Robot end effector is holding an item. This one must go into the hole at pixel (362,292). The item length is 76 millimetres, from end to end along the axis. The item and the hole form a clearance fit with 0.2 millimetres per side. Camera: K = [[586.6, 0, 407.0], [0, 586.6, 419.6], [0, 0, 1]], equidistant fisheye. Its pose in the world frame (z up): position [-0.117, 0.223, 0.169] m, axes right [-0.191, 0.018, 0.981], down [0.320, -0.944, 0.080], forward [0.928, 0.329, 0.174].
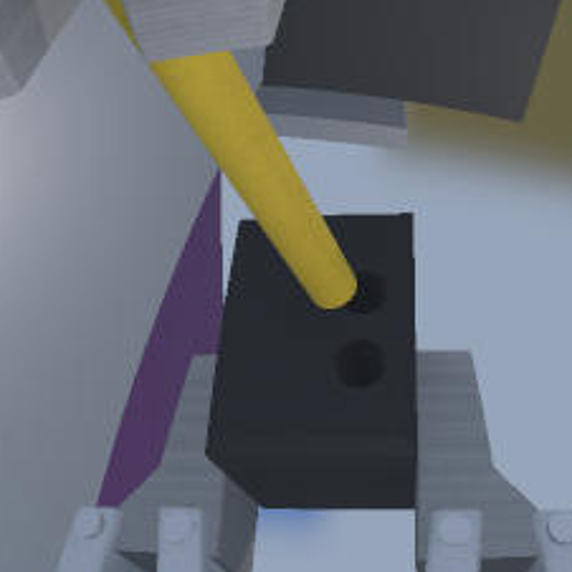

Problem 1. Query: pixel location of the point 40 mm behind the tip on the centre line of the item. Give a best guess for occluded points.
[196, 68]
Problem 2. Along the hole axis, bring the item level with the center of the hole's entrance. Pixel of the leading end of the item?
[334, 291]
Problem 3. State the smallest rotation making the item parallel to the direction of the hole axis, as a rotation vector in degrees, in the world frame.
[0, 13, -1]
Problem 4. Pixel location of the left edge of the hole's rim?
[336, 296]
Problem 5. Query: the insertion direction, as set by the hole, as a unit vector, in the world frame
[0.98, -0.02, 0.19]
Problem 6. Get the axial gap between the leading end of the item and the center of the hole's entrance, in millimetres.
1 mm
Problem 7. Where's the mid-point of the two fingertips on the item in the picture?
[121, 5]
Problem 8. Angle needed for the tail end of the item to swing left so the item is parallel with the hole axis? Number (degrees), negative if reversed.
-12.5
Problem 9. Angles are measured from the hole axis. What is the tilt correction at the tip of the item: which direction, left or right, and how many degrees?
Left, 12.5°
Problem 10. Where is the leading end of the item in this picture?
[333, 287]
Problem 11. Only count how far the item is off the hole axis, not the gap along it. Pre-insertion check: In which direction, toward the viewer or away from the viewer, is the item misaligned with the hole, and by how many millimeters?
Away from the viewer, 1 mm
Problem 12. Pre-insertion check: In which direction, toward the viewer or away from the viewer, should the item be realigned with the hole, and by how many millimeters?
Toward the viewer, 1 mm
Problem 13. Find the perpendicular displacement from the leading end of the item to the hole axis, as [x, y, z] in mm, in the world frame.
[-0.8, -0.1, 3.9]
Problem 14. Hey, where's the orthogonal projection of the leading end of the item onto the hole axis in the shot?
[361, 288]
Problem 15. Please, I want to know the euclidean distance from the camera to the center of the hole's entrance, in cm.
8.4 cm
